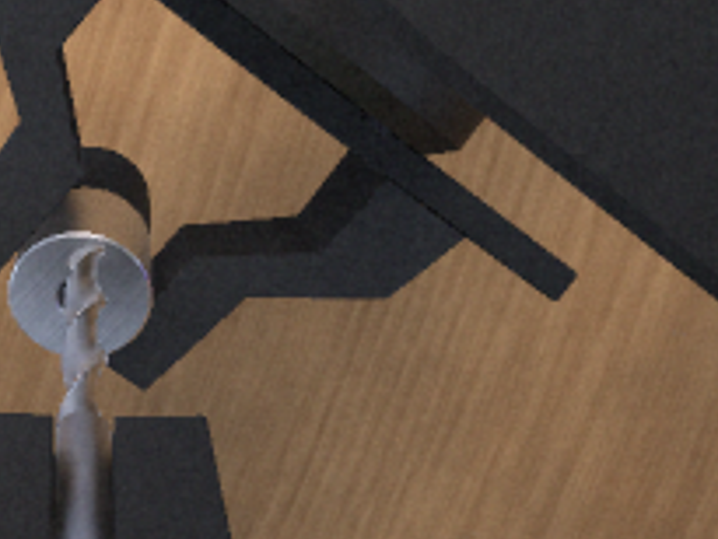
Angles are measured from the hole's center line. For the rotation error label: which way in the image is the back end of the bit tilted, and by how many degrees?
Right, 3°

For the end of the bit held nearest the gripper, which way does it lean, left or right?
right

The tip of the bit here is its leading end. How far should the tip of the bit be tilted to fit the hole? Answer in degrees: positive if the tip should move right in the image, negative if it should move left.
+3°

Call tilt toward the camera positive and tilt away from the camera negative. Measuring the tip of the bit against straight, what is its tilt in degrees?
+5°

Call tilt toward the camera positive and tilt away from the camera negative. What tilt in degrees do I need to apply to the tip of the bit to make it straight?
-5°

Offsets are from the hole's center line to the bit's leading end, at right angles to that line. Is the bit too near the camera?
Yes

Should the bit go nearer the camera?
No

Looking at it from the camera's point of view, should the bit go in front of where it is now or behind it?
behind
